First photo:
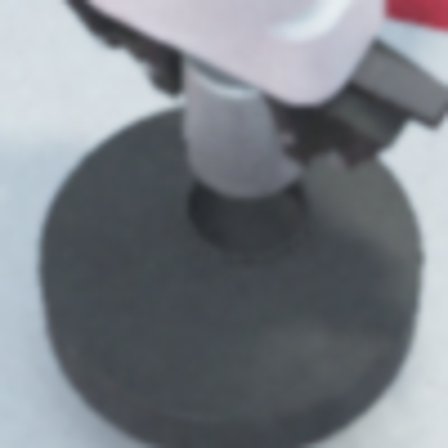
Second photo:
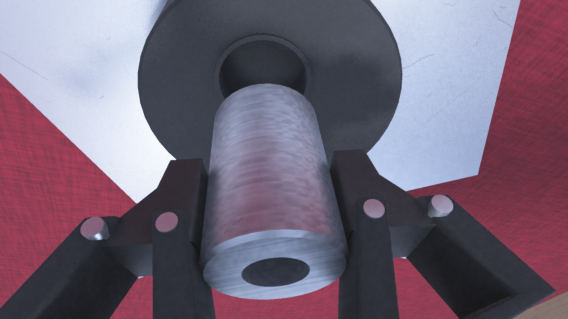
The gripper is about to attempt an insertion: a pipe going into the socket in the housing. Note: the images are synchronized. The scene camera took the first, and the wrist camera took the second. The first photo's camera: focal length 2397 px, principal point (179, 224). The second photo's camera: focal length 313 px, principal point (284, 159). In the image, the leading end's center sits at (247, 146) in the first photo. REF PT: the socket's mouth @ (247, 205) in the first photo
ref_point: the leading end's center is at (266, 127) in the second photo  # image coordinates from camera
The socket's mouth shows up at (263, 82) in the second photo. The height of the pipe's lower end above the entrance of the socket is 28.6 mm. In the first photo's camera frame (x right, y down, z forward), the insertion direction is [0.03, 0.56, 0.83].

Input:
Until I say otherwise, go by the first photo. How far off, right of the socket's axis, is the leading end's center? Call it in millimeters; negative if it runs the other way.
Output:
0.3
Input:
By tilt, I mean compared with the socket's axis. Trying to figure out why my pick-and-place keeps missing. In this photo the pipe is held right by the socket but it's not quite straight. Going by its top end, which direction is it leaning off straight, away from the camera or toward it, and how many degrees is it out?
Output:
Toward the camera, 2°
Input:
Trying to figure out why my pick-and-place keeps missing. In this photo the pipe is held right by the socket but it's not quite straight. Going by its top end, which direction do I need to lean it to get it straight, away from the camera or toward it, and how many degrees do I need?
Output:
Away from the camera, 2°
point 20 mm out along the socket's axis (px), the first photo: (246, 165)
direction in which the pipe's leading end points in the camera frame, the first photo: [0.04, 0.53, 0.85]
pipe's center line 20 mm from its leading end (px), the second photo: (269, 172)
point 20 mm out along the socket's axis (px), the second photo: (264, 112)
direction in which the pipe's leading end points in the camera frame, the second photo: [-0.08, -0.73, 0.68]
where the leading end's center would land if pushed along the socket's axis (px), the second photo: (263, 82)
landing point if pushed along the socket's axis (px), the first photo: (248, 204)
